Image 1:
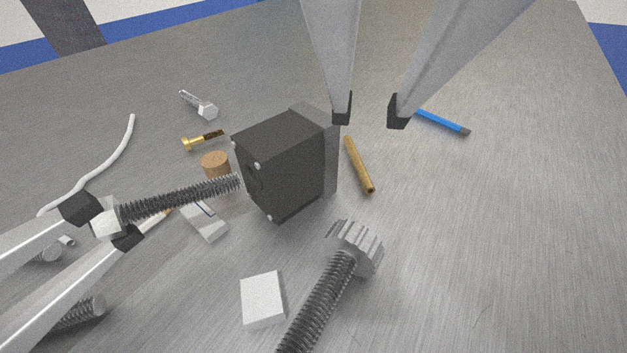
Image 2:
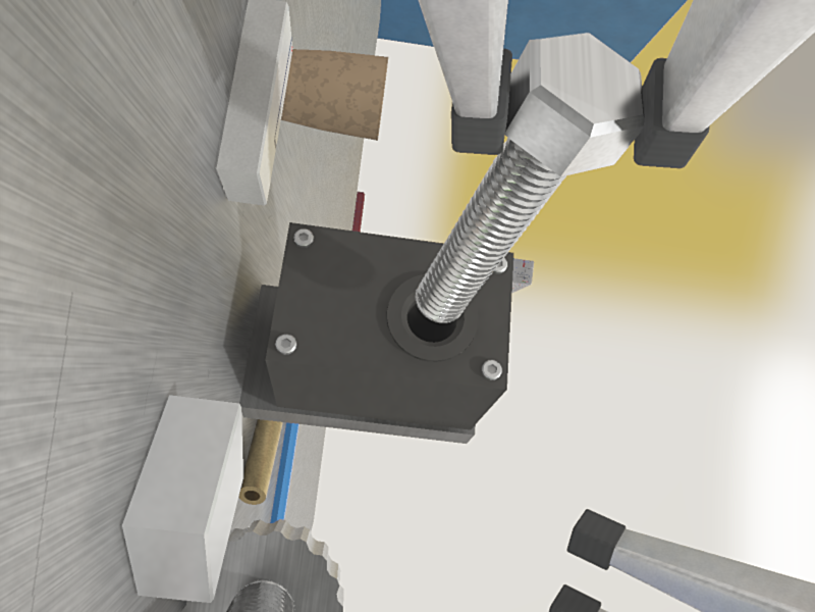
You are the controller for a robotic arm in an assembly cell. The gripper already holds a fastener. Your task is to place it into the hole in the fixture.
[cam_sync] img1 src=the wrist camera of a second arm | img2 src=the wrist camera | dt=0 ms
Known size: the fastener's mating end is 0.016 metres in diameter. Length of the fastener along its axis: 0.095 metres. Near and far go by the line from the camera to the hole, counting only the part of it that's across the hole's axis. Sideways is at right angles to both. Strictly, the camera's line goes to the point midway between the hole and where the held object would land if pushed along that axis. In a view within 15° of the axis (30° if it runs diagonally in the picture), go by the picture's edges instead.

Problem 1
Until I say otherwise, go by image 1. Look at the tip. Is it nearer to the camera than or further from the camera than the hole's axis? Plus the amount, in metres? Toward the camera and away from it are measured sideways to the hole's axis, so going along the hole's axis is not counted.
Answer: Further, 0.0005 m

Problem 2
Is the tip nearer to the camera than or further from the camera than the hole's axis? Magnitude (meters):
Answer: Further, 0.0005 m

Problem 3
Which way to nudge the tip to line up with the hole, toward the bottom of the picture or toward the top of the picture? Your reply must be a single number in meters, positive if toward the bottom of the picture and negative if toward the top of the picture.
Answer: 0.0009

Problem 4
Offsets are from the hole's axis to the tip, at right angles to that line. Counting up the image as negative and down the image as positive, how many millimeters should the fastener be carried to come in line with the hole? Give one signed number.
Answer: +0.9 mm

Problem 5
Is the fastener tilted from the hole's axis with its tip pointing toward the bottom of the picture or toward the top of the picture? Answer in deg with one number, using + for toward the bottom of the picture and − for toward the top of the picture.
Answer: 13
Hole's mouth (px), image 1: [251, 175]
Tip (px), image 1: [239, 180]
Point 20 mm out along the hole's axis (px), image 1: [229, 187]
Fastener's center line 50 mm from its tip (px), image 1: [172, 200]
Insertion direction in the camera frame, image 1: [0.75, -0.48, 0.46]
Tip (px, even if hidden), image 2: [439, 301]
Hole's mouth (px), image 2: [432, 316]
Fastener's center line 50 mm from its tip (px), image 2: [502, 207]
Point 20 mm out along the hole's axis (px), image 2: [442, 292]
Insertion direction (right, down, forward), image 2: [-0.10, 0.36, 0.93]
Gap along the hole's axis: 0.0110 m
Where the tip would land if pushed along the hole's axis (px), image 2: [434, 313]
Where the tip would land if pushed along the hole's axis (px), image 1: [250, 174]
